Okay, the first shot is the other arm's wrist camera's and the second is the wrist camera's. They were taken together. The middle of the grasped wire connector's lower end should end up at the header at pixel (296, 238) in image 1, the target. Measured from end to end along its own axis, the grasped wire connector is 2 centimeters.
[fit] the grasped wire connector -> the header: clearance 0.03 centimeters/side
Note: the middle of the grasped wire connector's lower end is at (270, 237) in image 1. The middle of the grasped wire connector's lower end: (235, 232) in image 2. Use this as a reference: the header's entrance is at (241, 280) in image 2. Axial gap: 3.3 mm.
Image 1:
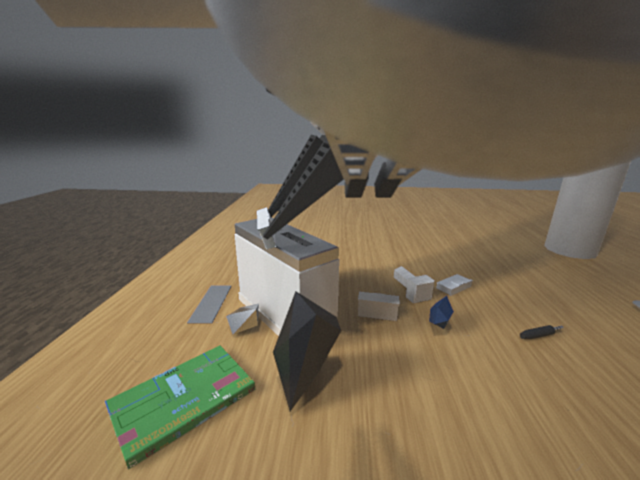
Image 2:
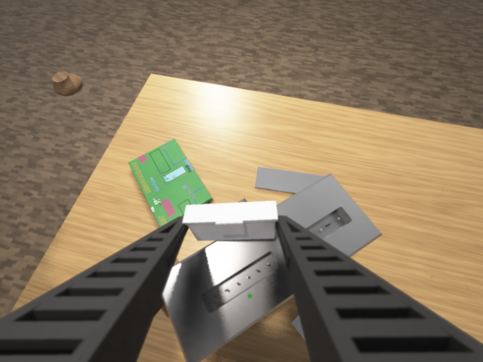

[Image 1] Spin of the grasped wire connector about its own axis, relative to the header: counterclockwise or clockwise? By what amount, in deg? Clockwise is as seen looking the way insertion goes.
Clockwise, 30°
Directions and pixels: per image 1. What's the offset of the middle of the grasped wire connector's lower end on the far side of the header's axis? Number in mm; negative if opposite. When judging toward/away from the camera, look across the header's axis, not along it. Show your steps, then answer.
Leading end at (270, 237), header at (296, 238)
Gap along the axis ≈ 3.3 mm
Pushed straight in, it lands at (270, 241)
Its miss has a component of 1.7 px toward the camera
Scale that way ≈ 0.41 px/mm
Offset = 1.7 / 0.41 = 4.1 mm
=> -4.1
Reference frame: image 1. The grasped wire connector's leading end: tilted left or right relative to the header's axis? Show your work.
Leading end at (270, 237)
10 mm back along its center line: (266, 227)
If it were straight, that would be at (269, 226)
The difference has a component of 3.3 px left
At about 1.19 px/mm, that's 3.3 / 1.19 = 2.8 mm
Its rear end leans asin(2.8 / 10) = 16° that way, so its leading end points right
=> Right
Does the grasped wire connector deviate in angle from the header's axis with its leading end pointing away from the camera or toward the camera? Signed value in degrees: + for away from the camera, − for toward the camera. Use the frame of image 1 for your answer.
6
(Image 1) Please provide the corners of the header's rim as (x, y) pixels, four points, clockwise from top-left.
(279, 233), (287, 231), (314, 244), (305, 246)
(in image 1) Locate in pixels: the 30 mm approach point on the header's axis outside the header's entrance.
(295, 205)
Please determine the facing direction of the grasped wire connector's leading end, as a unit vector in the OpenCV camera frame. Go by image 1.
[0.26, 0.84, 0.47]
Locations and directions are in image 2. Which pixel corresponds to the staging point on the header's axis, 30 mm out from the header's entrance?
(240, 284)
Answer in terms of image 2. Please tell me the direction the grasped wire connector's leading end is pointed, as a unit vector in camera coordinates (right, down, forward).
[0.10, 0.64, 0.76]
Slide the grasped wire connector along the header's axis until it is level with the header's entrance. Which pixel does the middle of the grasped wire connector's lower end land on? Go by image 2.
(235, 233)
